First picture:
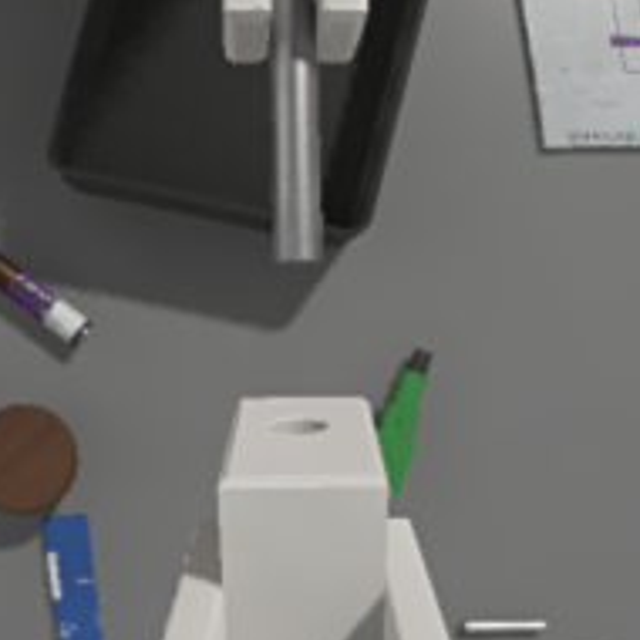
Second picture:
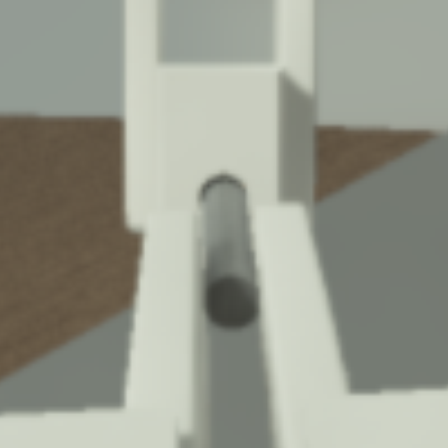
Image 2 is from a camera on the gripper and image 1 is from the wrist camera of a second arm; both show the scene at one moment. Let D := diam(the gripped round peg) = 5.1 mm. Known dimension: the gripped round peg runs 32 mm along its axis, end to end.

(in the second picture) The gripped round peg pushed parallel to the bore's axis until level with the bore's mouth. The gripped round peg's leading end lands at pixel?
(223, 196)

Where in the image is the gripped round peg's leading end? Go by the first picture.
(297, 261)

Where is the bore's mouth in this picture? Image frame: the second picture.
(224, 199)

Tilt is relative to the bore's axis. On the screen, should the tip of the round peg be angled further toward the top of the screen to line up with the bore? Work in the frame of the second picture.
No

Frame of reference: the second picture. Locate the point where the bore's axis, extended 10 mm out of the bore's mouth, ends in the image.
(225, 203)

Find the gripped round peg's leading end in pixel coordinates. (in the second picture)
(225, 204)

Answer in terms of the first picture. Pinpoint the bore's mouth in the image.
(299, 425)

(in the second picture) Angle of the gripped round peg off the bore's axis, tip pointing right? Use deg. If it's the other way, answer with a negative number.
0

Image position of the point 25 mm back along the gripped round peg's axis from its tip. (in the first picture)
(292, 38)

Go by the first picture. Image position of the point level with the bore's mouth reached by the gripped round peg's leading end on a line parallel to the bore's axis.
(299, 426)

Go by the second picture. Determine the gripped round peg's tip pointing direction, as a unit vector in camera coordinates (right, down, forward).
[-0.02, -0.36, 0.93]

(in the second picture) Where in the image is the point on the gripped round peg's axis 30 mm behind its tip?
(231, 296)

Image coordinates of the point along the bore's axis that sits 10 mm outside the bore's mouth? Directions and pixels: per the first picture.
(297, 337)
